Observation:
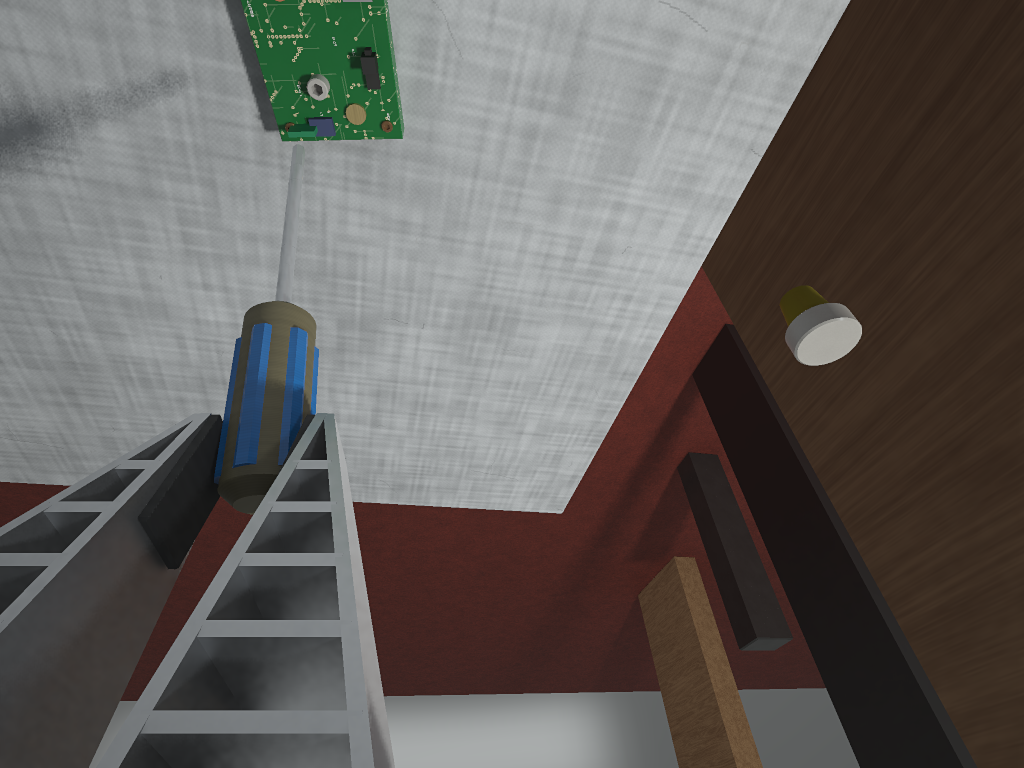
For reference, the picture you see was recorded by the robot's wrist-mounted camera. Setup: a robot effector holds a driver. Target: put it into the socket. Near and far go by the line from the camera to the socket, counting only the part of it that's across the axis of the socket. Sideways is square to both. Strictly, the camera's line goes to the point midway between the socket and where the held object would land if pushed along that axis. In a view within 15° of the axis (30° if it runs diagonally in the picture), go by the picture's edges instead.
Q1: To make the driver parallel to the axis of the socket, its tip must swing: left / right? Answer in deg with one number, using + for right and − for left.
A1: 10
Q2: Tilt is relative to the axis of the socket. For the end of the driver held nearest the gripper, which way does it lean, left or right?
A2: right
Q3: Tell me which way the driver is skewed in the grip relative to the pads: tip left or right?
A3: Left
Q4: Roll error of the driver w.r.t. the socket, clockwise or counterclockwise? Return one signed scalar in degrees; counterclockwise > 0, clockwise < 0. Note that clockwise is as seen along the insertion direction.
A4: 0
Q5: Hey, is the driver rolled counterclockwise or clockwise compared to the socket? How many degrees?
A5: 0 deg
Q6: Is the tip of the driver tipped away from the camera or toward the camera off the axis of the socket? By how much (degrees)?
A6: Toward, 6 deg
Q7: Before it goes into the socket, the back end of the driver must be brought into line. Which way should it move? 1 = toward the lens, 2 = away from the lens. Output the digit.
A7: 1
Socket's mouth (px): (317, 89)
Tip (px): (299, 148)
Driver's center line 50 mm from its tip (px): (287, 262)
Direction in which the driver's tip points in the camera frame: [-0.15, -0.83, 0.54]
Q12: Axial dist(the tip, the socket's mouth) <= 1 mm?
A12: No
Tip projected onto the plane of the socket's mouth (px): (326, 90)
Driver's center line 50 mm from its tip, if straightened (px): (259, 234)
